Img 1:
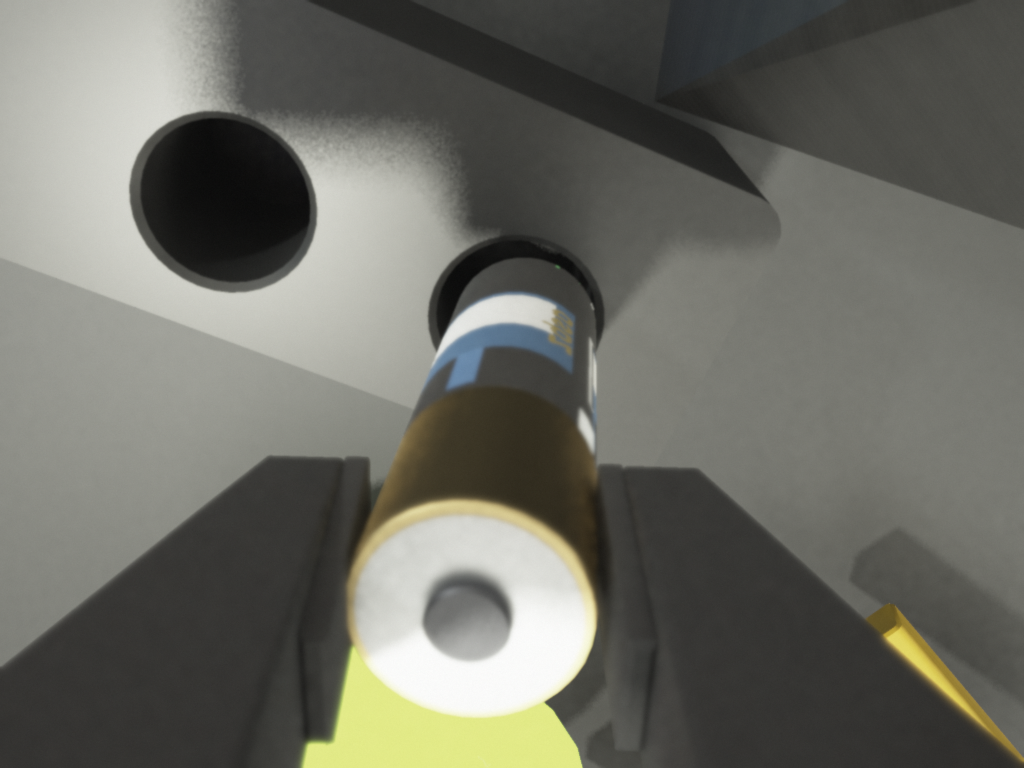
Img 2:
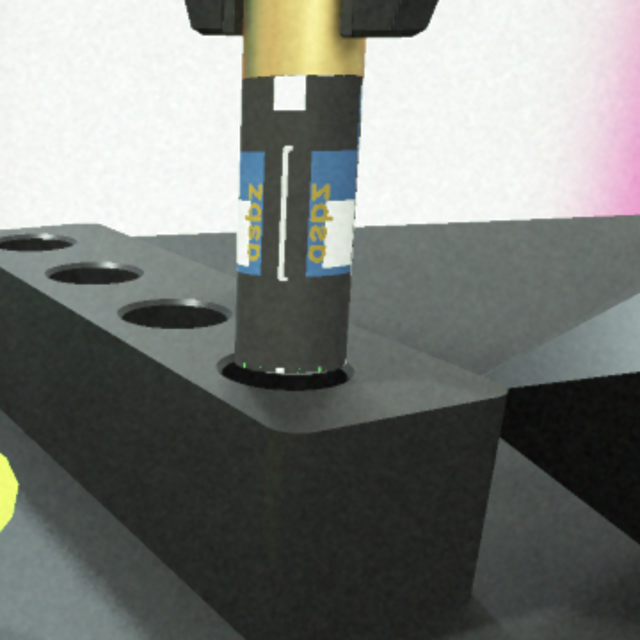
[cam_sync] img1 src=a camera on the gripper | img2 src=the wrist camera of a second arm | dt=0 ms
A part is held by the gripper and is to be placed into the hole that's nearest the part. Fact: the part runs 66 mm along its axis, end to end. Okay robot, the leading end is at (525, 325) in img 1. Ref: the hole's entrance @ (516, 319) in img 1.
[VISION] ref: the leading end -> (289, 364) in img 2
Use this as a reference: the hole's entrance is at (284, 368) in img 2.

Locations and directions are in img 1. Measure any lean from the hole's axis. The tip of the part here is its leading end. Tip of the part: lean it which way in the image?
Left
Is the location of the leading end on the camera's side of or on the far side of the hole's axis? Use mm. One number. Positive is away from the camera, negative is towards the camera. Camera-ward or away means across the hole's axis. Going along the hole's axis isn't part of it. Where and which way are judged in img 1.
0.4
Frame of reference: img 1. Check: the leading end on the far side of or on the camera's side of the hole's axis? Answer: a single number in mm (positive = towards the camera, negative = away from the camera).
-0.4
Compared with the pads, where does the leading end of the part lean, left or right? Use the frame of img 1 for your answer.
Right
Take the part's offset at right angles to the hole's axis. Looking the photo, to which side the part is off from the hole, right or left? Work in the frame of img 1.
Right
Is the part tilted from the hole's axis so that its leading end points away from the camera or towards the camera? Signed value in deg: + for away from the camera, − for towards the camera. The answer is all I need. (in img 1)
4
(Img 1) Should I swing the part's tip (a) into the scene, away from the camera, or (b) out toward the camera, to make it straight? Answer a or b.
b
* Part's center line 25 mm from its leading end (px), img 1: (510, 400)
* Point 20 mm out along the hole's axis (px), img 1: (518, 387)
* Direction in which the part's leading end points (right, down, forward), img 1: [0.07, -0.37, 0.93]
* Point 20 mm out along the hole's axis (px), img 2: (293, 246)
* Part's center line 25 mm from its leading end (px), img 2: (296, 206)
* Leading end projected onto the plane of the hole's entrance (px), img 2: (289, 370)
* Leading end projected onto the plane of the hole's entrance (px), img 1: (524, 322)
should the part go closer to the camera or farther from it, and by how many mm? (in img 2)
farther from the camera, 0.9 mm
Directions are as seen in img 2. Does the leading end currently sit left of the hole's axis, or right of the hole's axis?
Right
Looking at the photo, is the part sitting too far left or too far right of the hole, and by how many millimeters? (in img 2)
Too far right, 0.8 mm
